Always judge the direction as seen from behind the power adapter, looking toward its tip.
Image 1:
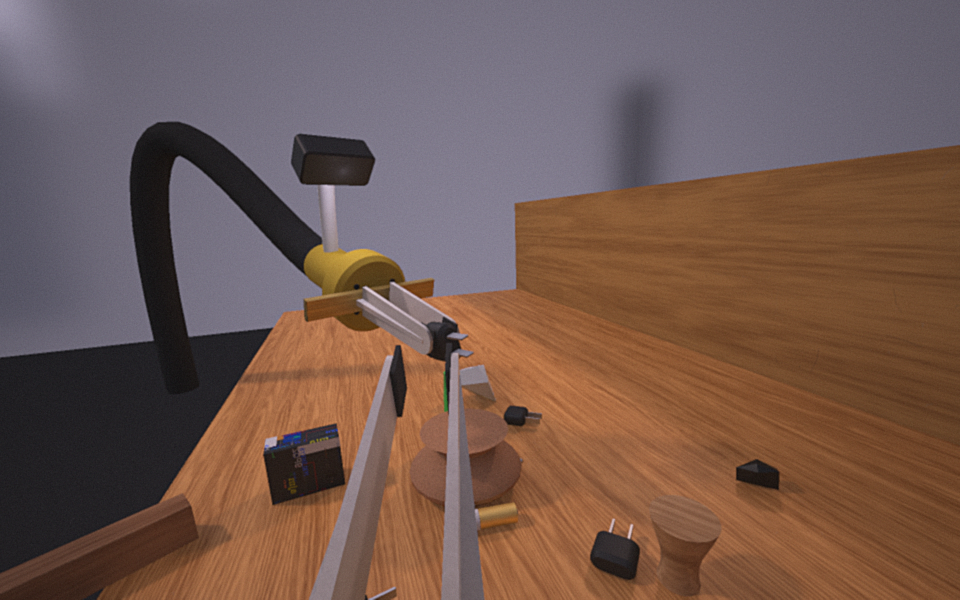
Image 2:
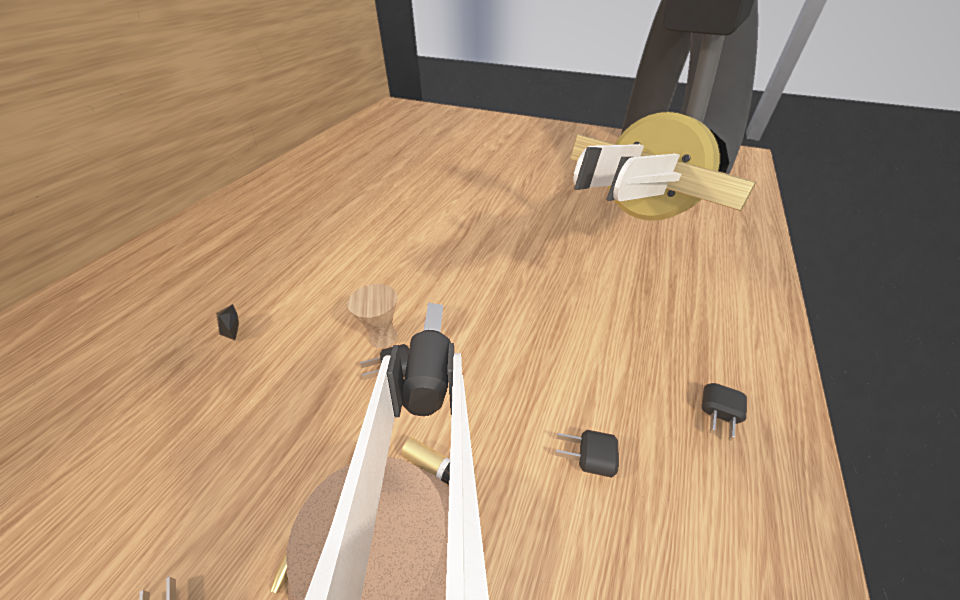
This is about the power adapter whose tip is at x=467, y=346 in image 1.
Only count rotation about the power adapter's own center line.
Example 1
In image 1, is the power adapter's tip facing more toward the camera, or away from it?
Toward

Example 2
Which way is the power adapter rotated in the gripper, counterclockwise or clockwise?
Clockwise
